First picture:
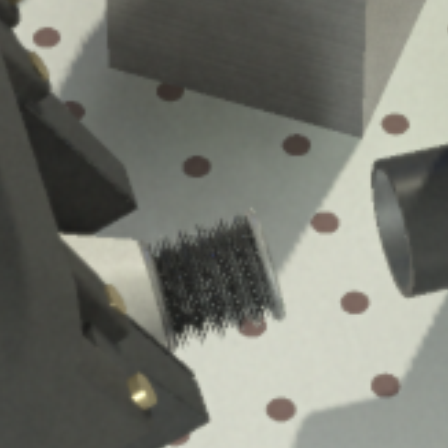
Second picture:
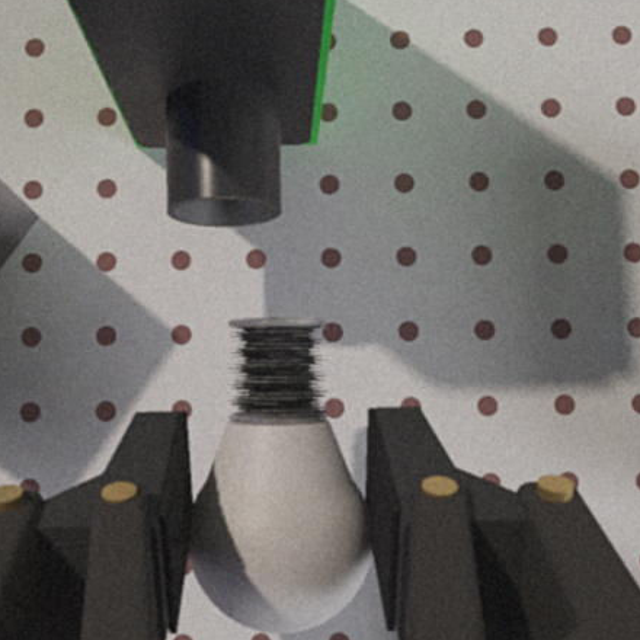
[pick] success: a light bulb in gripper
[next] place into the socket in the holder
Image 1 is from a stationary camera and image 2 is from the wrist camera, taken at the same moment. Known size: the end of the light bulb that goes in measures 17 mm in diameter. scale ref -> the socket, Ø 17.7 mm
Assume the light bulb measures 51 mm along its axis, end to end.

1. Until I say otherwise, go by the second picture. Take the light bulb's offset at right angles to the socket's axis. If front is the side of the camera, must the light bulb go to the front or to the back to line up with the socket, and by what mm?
To the back, 10.8 mm.
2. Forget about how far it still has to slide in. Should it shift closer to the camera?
No
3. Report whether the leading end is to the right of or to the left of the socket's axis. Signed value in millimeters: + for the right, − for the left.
+8.9
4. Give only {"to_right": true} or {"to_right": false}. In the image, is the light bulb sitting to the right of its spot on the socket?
{"to_right": true}
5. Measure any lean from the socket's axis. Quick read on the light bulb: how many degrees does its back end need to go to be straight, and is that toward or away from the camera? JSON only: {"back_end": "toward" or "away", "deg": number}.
{"back_end": "toward", "deg": 7}
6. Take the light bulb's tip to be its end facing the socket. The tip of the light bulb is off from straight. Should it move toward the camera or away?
away
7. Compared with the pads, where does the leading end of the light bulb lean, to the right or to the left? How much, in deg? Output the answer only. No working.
0 degrees
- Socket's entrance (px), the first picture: (392,228)
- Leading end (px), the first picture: (269,263)
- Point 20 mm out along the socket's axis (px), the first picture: (258,258)
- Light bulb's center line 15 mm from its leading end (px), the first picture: (166,294)
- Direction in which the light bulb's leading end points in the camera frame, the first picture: [0.95, -0.28, 0.13]
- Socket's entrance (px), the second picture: (224,212)
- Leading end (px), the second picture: (277,318)
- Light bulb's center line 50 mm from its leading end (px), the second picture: (280,618)
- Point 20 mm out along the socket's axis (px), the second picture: (225,322)
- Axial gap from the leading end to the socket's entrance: 21.0 mm
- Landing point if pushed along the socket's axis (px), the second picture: (274,194)
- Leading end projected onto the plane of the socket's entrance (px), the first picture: (412,231)
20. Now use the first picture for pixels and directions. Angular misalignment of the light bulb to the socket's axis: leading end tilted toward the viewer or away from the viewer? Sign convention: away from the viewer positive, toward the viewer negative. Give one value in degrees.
-6
